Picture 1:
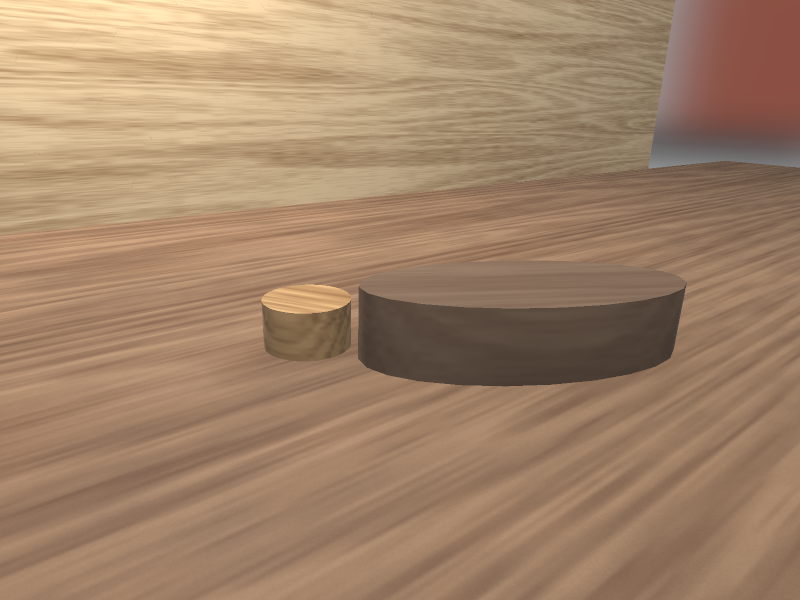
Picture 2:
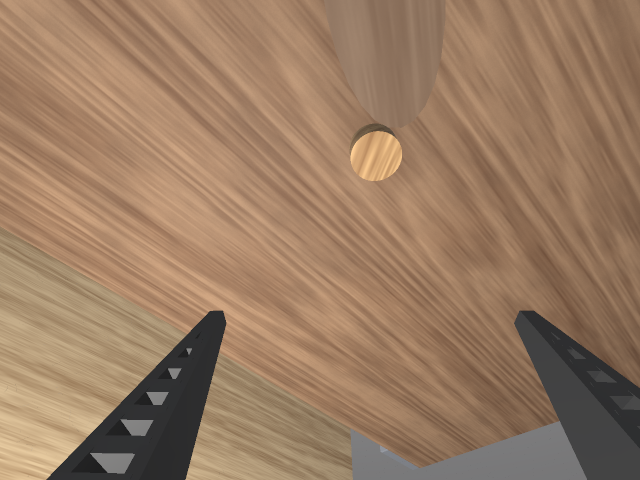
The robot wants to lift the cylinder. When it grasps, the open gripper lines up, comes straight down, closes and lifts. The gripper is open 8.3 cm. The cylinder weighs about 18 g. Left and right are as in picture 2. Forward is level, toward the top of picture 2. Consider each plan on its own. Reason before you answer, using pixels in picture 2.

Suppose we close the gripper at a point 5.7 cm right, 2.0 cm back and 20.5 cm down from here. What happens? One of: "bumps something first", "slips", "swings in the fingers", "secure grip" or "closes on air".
Open fingertips: (361, 151) and (461, 149)
Their height above the table: 0.9 cm
Way in: a finger hits the cylinder at (362, 154).
Answer: bumps something first

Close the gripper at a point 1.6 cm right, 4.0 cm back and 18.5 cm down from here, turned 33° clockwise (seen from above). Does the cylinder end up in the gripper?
Open fingertips: (319, 156) and (401, 205)
Their height above the table: 2.9 cm
Way in: clear.
Between the pads: nothing. They close 0.6 cm short of it.
Answer: No.

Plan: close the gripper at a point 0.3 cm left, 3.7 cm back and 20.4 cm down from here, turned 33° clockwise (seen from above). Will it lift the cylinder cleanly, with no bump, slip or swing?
Open fingertips: (296, 144) and (377, 192)
Their height above the table: 1.0 cm
Way in: clear.
Between the pads: nothing. They close 0.5 cm to the side of it.
Answer: No.

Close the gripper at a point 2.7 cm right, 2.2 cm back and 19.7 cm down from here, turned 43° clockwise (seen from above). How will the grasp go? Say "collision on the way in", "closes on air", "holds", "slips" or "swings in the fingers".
Open fingertips: (338, 121) and (408, 187)
Their height above the table: 1.8 cm
Way in: clear.
The fingers overlap it by 0.5 cm from their tips.
Width at the pads: 4.0 cm
Once gripped, the pads press on it head-on.
Weight: about 18 g
Center of mass: (374, 152), 0.1 cm horizontally from the middle of where it's gripped
The pads can hold that.
Answer: holds
